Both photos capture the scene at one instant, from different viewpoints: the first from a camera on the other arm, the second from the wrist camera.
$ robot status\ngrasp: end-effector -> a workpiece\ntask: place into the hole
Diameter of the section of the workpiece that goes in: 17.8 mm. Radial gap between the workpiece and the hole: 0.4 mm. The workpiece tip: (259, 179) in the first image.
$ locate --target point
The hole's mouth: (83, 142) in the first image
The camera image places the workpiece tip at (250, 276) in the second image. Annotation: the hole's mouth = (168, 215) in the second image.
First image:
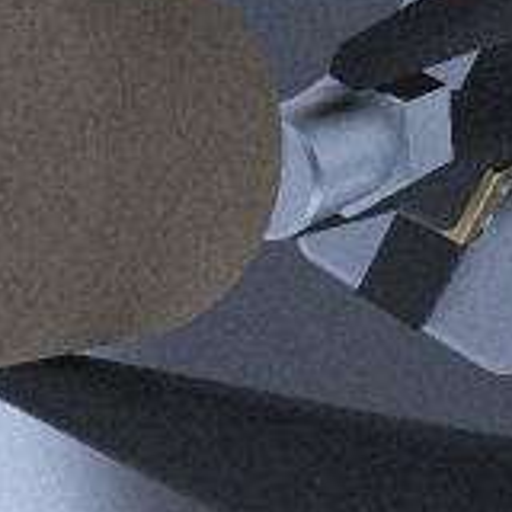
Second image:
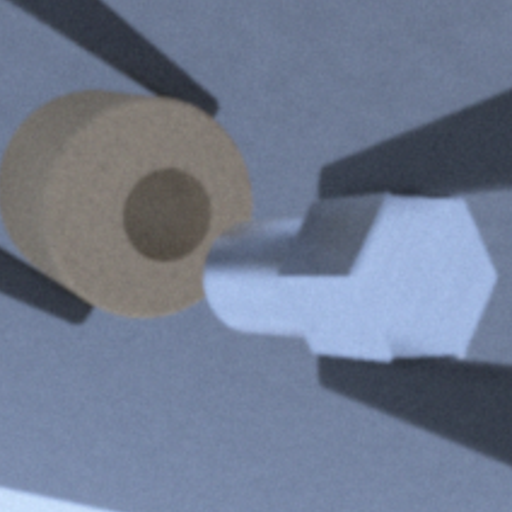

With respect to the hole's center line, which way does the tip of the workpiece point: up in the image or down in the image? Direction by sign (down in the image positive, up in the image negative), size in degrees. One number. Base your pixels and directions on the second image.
11

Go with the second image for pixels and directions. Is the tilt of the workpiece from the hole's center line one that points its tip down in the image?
yes

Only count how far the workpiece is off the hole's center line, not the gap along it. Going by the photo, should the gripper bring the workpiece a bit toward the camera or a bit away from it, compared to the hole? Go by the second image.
A bit away from the camera, 1.8 mm.

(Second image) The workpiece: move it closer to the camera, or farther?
Farther

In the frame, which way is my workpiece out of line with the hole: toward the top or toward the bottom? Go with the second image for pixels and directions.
bottom

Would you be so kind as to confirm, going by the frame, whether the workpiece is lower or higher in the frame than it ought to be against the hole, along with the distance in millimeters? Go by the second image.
Lower, 4.6 mm
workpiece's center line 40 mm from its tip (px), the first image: (373, 128)
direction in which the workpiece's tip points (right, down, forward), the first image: [-0.62, 0.19, -0.76]
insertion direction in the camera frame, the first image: [-0.60, 0.01, -0.80]
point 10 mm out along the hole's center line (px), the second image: (187, 222)
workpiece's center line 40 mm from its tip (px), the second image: (401, 276)
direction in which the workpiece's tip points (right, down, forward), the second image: [-0.53, 0.03, 0.85]
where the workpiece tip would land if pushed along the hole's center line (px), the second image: (151, 234)
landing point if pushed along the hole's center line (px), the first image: (89, 185)

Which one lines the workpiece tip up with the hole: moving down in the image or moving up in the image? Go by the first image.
up

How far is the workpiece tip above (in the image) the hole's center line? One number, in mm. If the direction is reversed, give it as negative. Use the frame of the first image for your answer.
-4.9
